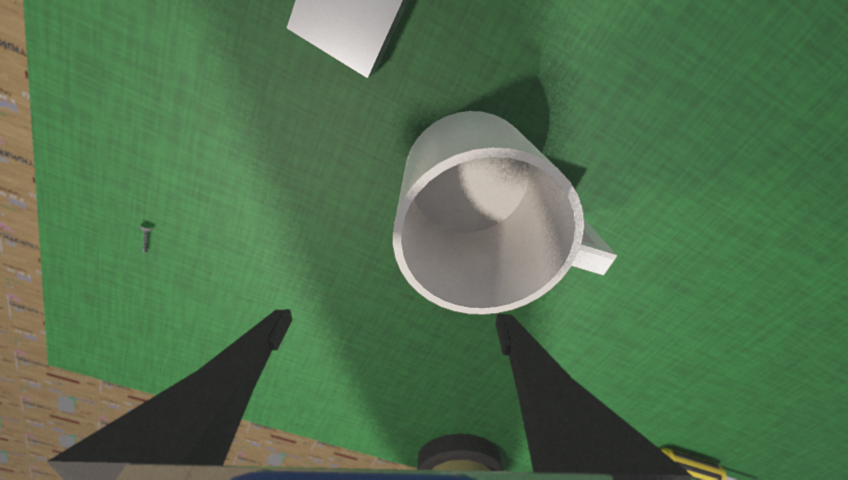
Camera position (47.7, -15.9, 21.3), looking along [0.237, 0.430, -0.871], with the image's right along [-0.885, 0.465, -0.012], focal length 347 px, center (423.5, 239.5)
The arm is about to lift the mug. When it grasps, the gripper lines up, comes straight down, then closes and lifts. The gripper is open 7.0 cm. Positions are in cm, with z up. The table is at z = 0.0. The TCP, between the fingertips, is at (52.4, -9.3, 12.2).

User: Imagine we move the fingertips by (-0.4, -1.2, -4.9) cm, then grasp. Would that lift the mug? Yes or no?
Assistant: Yes
